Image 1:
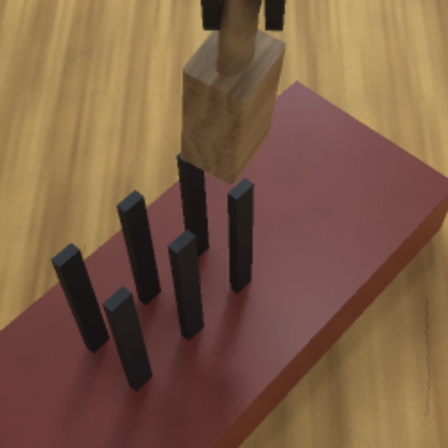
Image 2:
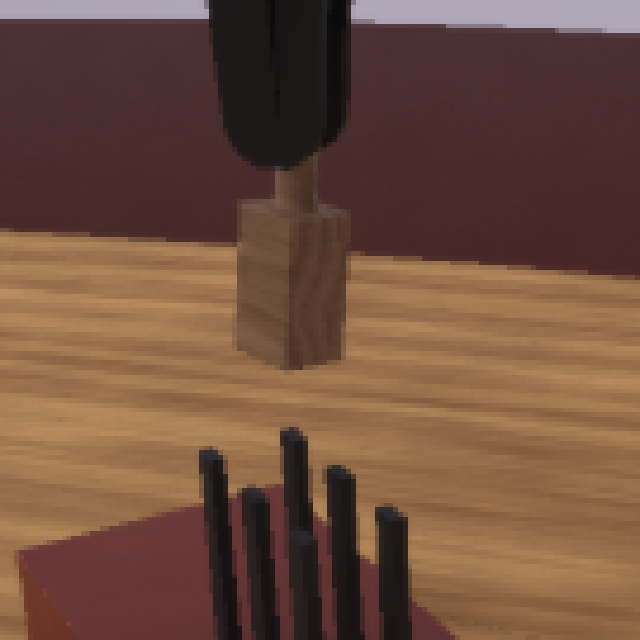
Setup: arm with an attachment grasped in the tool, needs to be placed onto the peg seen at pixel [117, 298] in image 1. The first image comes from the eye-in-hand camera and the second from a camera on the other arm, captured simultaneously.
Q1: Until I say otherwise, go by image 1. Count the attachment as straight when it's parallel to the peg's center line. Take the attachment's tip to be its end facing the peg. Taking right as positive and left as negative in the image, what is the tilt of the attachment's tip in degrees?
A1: -4°
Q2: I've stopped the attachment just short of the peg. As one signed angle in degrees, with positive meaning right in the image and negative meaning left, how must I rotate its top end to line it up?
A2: -4°
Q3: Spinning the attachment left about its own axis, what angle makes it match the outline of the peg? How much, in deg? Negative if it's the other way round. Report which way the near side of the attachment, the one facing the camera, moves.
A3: 13
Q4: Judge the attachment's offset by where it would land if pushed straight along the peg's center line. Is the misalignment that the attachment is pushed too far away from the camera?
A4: Yes
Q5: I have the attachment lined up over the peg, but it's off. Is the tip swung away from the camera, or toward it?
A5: Away from the camera.
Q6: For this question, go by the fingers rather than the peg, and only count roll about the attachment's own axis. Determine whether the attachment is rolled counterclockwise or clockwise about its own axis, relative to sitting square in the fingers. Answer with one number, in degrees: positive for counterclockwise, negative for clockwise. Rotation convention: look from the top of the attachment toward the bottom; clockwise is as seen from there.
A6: -29
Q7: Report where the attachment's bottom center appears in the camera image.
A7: (225,145)
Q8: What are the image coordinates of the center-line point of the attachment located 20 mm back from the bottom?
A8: (233,69)
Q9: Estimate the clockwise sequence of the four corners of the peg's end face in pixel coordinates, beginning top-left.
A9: (102,303), (122,285), (132,293), (111,311)
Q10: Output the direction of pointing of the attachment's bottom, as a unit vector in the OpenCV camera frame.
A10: [-0.10, 0.43, 0.90]
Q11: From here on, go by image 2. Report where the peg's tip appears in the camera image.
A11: (390,512)
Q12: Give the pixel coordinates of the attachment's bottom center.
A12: (288,354)
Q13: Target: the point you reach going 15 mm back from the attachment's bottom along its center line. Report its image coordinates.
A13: (292,259)
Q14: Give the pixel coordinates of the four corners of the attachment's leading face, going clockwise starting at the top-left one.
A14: (232,348), (290,336), (345,360), (286,373)
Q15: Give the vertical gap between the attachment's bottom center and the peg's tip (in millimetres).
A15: 14.5
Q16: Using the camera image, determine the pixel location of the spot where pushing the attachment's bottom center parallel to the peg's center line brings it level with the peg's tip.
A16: (294,441)
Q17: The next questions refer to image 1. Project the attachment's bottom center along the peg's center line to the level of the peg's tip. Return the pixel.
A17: (226,194)
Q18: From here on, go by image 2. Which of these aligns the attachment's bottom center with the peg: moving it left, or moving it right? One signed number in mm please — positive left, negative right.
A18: -13.6
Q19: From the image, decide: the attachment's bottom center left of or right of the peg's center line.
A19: left
